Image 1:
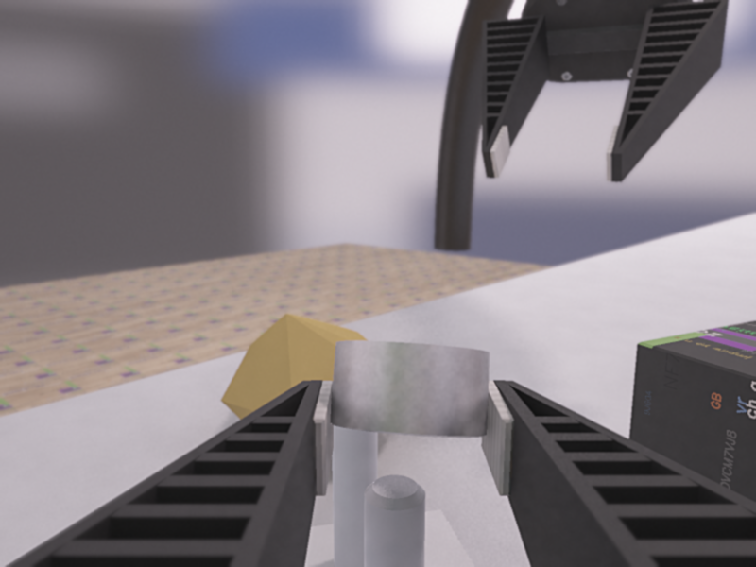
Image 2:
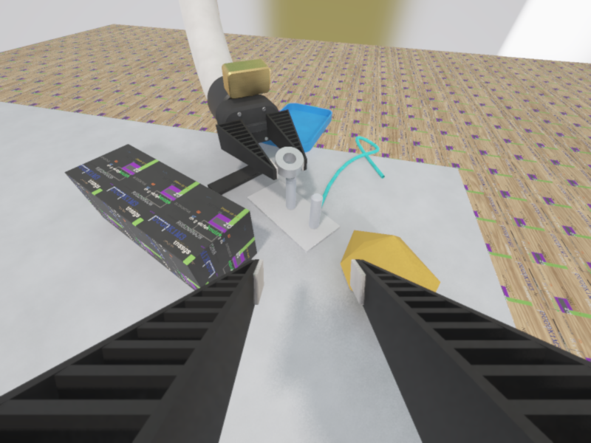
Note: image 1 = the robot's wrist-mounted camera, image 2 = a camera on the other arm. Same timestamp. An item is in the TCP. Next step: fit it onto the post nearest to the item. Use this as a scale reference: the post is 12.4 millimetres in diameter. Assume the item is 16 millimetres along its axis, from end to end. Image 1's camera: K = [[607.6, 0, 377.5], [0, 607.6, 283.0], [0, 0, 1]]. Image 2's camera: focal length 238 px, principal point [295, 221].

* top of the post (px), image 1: [394, 486]
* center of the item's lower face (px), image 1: [407, 429]
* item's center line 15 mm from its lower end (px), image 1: [412, 350]
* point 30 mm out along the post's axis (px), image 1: [395, 342]
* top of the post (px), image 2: [291, 177]
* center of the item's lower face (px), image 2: [288, 166]
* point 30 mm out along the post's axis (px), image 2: [291, 154]
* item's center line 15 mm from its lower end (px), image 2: [289, 158]
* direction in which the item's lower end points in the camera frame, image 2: [-0.12, 0.37, 0.92]
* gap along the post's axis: 13.5 mm
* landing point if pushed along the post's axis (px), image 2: [288, 176]
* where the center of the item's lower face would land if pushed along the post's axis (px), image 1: [406, 493]
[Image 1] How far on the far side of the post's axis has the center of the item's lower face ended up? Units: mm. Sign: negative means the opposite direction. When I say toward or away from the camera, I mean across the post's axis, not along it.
-2.6
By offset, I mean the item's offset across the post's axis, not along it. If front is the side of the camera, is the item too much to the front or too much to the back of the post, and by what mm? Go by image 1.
Too much to the front, 2.6 mm.
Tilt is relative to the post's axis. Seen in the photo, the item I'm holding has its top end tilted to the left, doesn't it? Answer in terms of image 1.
No
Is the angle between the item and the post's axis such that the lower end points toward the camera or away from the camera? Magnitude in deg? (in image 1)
toward, 20°
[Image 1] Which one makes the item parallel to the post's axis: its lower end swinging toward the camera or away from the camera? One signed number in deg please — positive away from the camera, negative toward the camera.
20
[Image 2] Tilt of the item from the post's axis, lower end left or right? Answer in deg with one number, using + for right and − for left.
-6
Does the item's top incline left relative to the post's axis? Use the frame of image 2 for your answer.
no
